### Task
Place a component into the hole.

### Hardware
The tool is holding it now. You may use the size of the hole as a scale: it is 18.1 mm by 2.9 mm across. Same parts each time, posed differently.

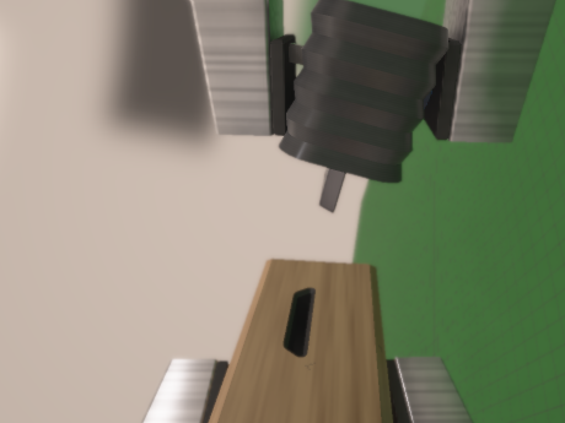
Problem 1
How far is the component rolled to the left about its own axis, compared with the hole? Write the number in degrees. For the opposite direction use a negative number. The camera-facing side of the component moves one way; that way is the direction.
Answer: 0
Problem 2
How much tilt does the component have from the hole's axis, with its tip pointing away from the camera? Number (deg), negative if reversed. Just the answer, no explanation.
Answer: -2
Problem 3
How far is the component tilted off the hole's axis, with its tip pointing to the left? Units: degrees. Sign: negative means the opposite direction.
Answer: 14
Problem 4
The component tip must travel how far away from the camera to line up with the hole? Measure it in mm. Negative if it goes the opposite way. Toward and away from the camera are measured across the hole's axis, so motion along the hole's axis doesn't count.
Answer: 0
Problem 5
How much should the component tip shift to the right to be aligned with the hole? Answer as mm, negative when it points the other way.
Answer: -5
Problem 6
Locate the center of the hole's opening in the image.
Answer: (300, 317)
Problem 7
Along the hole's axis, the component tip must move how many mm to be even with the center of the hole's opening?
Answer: 27 mm

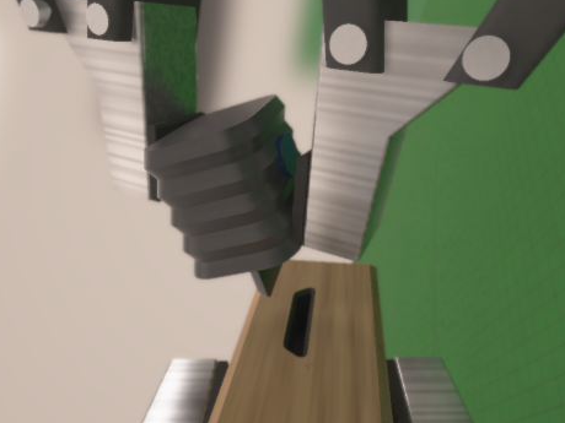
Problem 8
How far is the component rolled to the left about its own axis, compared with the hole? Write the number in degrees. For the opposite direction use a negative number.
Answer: 3
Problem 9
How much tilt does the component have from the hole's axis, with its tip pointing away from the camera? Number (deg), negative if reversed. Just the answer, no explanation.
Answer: -2
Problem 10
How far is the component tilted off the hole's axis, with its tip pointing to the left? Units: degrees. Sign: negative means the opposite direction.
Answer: -18
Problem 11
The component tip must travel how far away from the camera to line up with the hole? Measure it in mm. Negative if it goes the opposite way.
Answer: 0
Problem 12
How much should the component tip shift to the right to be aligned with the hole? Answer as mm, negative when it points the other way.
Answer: 5
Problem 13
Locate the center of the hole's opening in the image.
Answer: (300, 317)
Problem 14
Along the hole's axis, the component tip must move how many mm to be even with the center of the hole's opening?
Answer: 11 mm

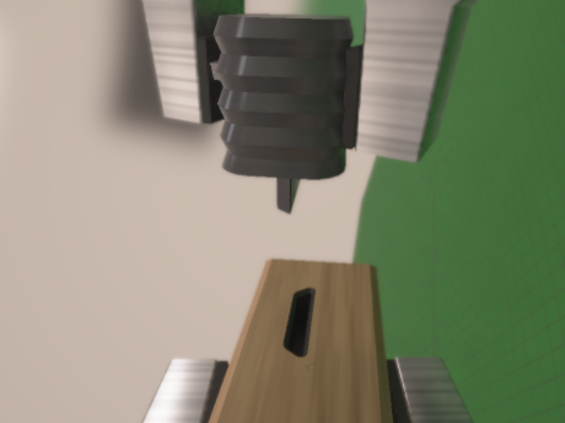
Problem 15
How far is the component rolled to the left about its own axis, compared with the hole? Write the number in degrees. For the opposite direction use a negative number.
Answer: 0
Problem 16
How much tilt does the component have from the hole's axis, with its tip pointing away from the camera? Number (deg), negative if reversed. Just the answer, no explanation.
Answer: 2
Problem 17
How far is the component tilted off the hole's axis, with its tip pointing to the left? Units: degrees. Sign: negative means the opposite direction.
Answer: 1
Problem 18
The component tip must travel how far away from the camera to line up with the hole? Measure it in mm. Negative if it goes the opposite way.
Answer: -2
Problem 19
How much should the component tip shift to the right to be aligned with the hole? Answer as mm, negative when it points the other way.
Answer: 2
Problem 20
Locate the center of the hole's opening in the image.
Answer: (300, 317)
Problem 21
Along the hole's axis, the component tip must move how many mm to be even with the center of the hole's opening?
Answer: 26 mm

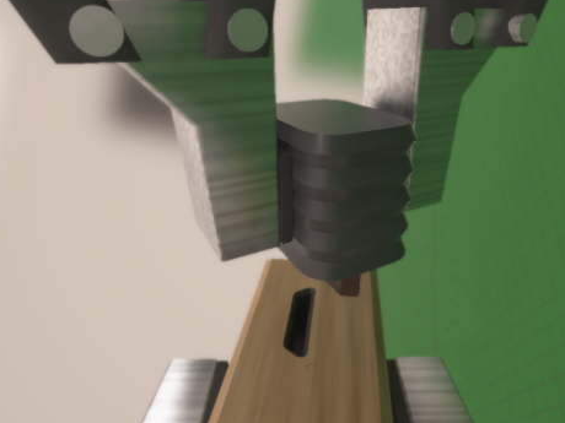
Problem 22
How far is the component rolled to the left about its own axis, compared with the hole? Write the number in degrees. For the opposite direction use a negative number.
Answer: -35
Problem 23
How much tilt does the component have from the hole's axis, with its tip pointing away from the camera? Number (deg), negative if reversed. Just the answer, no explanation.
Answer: 0
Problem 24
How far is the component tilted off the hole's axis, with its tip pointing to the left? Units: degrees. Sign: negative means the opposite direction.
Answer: 0
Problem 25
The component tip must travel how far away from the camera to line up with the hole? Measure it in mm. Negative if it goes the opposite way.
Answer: 1
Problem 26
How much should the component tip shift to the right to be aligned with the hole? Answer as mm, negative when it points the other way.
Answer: -5
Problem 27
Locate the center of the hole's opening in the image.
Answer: (300, 317)
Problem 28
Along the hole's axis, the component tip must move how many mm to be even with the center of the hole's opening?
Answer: 11 mm

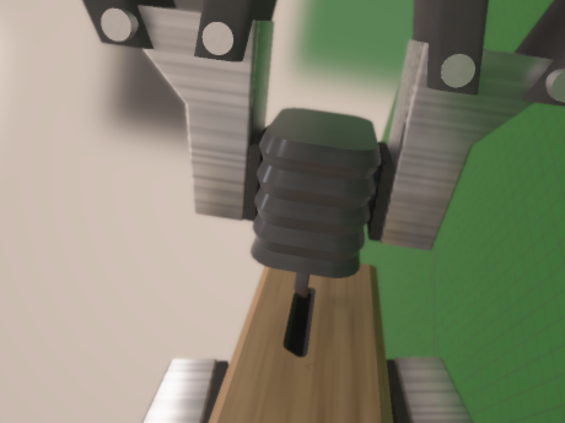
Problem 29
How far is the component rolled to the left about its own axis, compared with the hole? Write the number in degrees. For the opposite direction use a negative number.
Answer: 0
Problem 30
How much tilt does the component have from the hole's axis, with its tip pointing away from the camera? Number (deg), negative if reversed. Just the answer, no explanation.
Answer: 1
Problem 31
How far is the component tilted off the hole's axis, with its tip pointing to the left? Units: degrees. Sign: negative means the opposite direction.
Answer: 7
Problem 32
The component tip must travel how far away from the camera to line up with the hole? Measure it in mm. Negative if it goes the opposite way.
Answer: -4
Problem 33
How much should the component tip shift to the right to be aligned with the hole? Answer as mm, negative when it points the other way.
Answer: -1
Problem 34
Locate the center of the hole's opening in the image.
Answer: (300, 317)
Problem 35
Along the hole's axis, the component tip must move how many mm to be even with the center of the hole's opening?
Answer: 8 mm

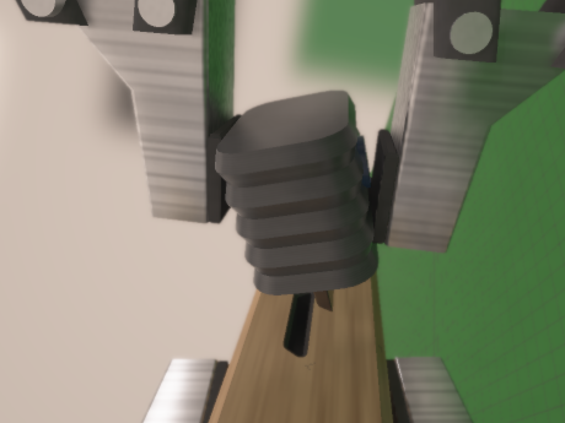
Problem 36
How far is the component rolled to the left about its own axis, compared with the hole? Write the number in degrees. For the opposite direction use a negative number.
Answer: 0
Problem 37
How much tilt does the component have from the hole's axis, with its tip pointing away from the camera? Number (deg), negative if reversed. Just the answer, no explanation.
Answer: 4
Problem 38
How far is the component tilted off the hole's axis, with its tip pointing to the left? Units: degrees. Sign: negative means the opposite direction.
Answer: -12
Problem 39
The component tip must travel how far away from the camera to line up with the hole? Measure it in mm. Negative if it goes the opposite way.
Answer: 4
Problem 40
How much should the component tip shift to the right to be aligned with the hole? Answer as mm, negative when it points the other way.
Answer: -5
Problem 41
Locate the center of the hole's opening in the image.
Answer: (300, 317)
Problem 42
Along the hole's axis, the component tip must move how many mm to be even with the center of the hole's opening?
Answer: 13 mm

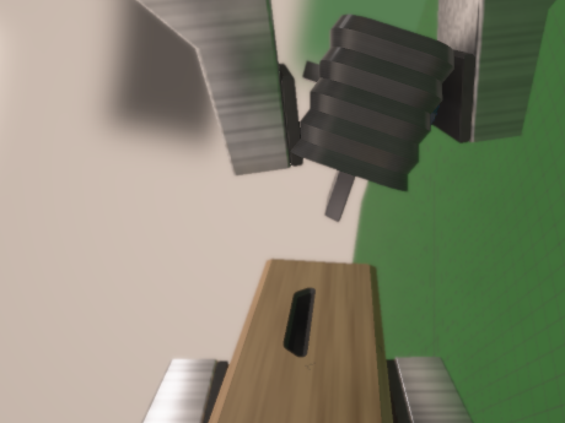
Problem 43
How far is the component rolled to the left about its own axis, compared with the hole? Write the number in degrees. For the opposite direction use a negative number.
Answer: 1
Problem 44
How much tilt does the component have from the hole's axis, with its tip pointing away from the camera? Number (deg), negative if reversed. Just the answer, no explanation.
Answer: -12
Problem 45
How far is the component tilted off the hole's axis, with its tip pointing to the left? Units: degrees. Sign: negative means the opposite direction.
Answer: 18
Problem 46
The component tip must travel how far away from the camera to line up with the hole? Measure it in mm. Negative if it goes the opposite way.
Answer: 0
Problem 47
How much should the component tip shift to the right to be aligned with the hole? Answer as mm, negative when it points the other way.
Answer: -6
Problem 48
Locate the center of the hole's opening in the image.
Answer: (300, 317)
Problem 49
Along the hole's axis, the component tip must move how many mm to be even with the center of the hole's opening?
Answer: 24 mm
